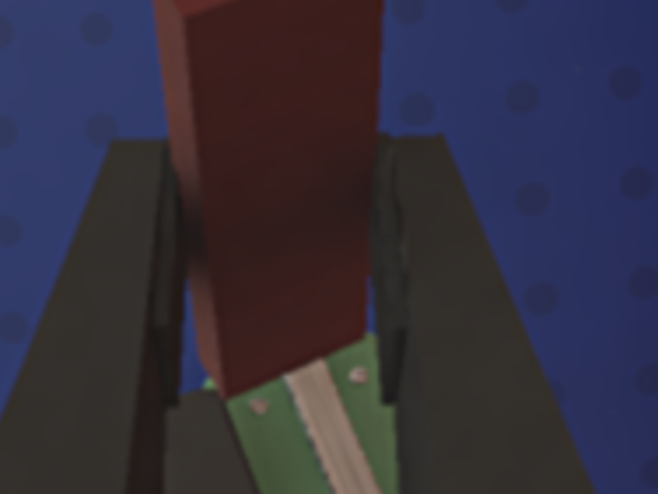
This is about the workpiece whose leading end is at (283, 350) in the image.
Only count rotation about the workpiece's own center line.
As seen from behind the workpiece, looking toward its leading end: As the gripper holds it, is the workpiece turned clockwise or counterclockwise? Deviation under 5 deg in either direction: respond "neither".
counterclockwise
